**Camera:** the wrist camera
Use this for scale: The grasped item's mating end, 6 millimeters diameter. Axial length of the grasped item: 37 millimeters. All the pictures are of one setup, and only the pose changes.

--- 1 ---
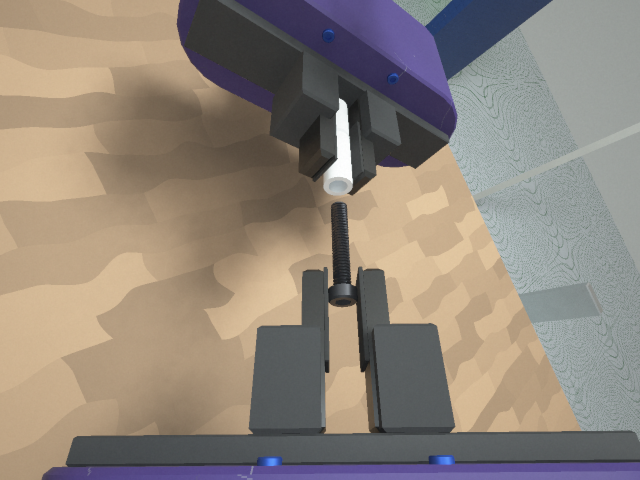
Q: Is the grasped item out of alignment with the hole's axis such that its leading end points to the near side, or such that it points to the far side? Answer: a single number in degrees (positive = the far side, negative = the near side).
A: 0
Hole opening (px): (338, 186)

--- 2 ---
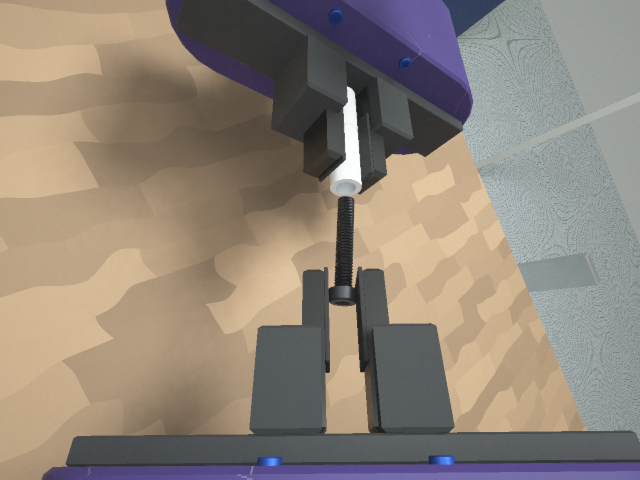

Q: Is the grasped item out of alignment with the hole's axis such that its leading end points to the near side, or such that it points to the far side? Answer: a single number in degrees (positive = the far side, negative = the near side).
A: -2
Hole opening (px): (345, 188)

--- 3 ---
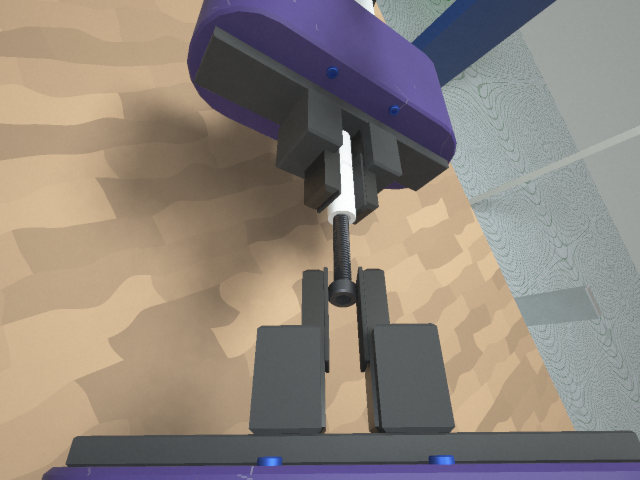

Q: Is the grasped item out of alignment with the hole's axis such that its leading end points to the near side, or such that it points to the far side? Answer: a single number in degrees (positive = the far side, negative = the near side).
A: 14
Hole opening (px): (341, 218)

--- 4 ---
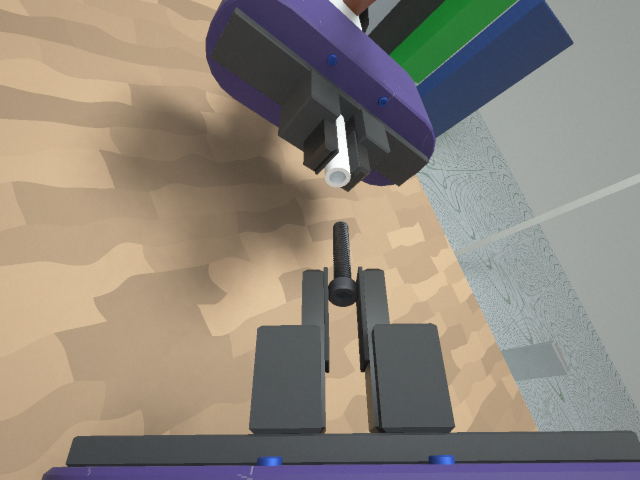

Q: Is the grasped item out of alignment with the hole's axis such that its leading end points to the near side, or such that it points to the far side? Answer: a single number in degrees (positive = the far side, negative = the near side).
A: 12
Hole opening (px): (337, 177)

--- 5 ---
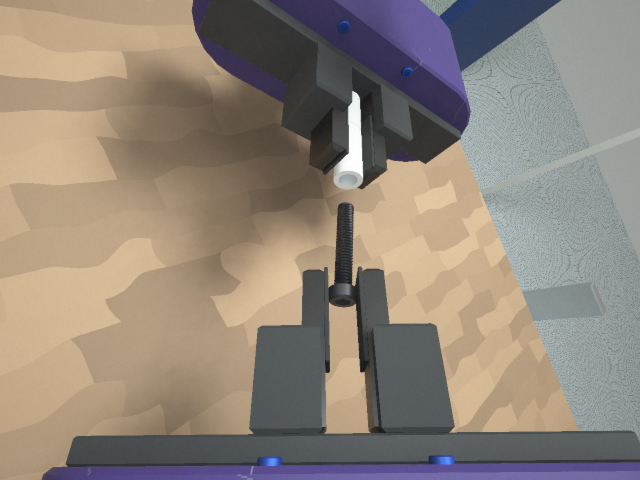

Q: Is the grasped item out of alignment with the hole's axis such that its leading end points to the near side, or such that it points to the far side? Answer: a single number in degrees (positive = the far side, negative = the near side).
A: 3
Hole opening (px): (348, 180)

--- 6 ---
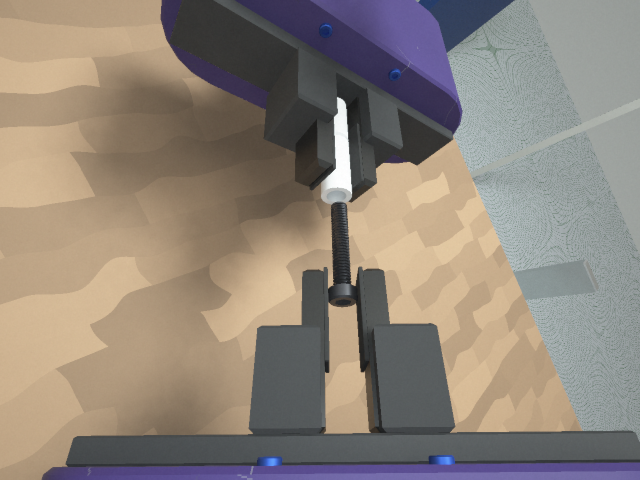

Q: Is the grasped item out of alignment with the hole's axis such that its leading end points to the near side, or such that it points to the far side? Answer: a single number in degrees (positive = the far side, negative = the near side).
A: 4
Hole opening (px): (336, 196)

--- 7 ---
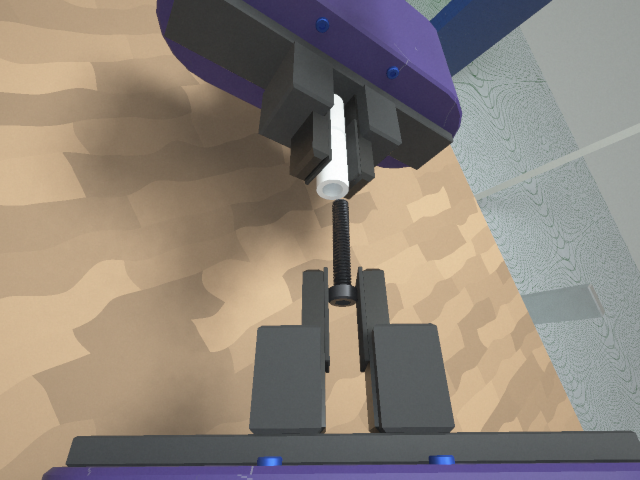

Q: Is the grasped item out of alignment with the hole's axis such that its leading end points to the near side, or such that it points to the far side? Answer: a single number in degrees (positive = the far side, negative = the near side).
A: -3
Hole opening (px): (332, 189)

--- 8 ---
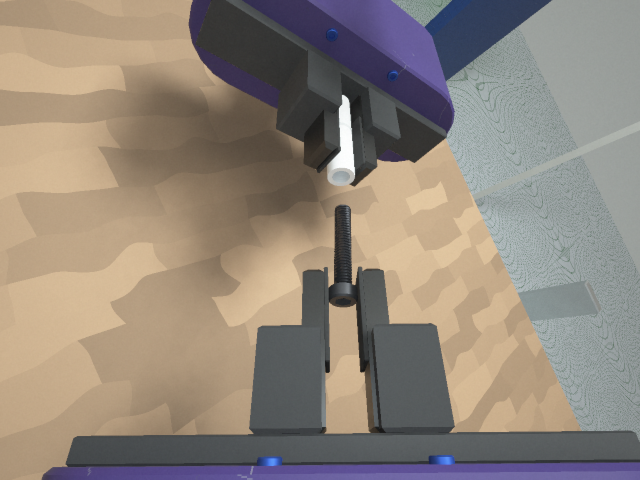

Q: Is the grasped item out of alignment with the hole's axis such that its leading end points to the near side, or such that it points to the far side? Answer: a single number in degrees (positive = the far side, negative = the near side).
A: 4
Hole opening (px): (341, 177)
